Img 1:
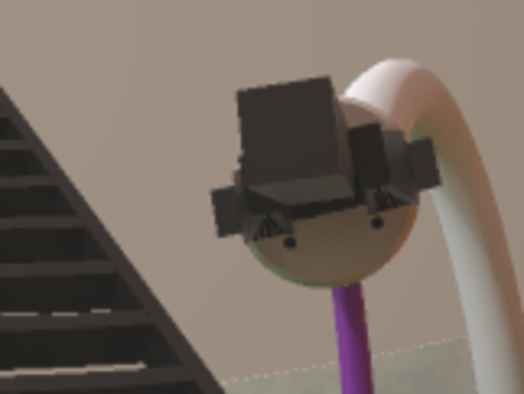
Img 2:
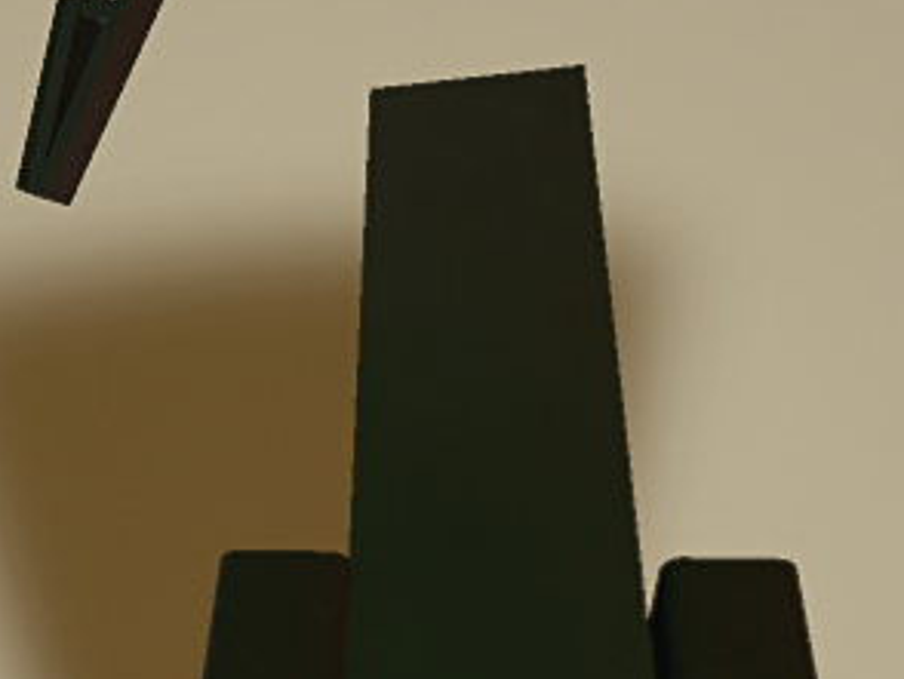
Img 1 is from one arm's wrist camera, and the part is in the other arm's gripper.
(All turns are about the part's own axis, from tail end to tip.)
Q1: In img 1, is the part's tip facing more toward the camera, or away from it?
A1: Toward
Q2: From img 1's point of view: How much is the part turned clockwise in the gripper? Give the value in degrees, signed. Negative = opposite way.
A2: 6
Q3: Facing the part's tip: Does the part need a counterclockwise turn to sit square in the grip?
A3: Yes
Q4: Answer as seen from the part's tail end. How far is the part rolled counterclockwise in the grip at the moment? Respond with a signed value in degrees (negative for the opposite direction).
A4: 6
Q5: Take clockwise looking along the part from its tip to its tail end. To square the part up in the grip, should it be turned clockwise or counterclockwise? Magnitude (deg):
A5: 6° counterclockwise
